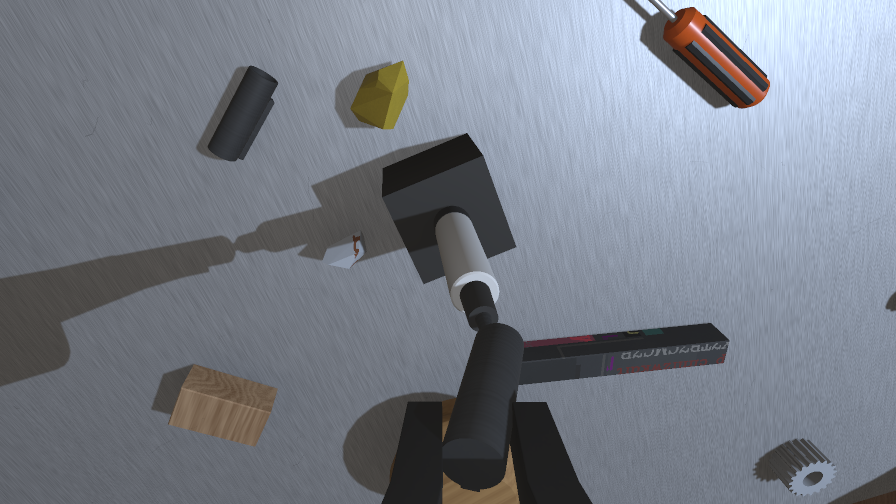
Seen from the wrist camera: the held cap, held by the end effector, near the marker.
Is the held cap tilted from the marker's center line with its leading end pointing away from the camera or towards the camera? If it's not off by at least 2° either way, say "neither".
away

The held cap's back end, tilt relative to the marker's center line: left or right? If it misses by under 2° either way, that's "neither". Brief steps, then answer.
Leading end at [499, 343]
30 mm back along its center line: [481, 422]
If it were straight, that would be at [527, 425]
The difference has a component of 43.5 px left
At about 4.61 px/mm, that's 43.5 / 4.61 = 9.4 mm
Its back end leans asin(9.4 / 30) = 18° that way, so its leading end points right
Answer: left

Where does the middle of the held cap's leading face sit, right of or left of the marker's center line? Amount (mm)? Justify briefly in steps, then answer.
Leading end at [499, 343], marker at [489, 338]
Gap along the axis ≈ 3.5 mm
Pushed straight on, it lands at [496, 336]
Its miss has a component of 7.4 px right
Scale that way ≈ 3.61 px/mm
Offset = 7.4 / 3.61 = 2.0 mm
Answer: right, 2.0 mm

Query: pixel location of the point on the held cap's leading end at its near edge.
[493, 322]

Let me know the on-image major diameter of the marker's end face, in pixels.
11 px

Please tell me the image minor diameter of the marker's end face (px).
9 px

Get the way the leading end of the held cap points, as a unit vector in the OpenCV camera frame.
[0.22, -0.41, 0.88]

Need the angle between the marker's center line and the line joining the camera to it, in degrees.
37°

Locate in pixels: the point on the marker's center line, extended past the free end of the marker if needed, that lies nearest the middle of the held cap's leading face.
[492, 346]
